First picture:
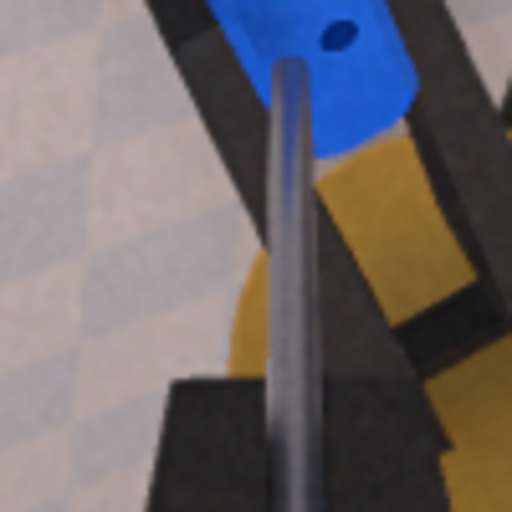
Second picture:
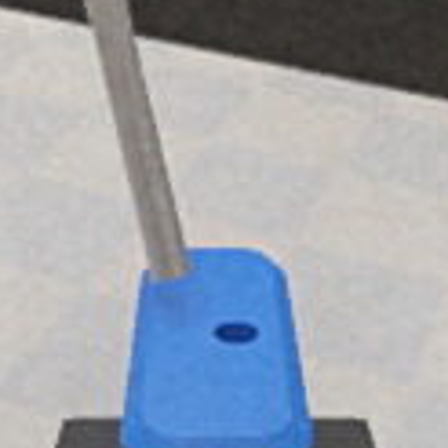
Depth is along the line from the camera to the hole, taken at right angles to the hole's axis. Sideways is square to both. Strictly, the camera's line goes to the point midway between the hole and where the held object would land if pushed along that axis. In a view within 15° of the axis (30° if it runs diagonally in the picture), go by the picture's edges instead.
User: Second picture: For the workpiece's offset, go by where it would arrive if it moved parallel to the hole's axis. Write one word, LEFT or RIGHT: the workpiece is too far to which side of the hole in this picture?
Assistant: LEFT

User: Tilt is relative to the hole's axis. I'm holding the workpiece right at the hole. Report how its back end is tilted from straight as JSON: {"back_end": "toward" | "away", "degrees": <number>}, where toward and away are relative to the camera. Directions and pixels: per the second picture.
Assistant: {"back_end": "away", "degrees": 21}

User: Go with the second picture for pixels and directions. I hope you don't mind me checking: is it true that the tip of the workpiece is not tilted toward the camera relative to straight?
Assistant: No

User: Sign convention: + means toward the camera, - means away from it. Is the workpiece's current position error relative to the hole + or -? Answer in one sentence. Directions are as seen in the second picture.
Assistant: The error is -.

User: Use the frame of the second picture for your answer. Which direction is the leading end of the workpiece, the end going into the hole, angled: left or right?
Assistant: right
